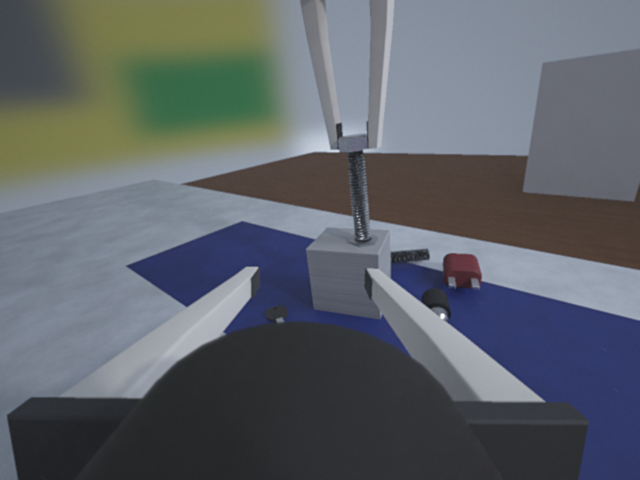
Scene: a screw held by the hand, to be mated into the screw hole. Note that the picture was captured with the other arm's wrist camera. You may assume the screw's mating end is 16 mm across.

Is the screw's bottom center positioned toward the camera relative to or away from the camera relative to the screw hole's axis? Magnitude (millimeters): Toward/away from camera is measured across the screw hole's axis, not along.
Unclear from this view: somewhere between 5.0 mm toward and 6.0 mm away. A closer look or another angle would help.
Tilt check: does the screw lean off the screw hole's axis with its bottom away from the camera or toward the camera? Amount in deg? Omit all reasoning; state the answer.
toward, 1°
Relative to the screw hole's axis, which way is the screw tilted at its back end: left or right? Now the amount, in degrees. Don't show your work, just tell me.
left, 2°
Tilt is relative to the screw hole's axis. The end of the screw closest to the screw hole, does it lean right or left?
It leans right.
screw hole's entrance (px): [363, 238]
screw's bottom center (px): [362, 237]
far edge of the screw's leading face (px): [362, 234]
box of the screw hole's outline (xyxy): [354, 235, 371, 242]
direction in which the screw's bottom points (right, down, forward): [0.13, 0.92, 0.37]
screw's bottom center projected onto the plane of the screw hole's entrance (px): [362, 238]
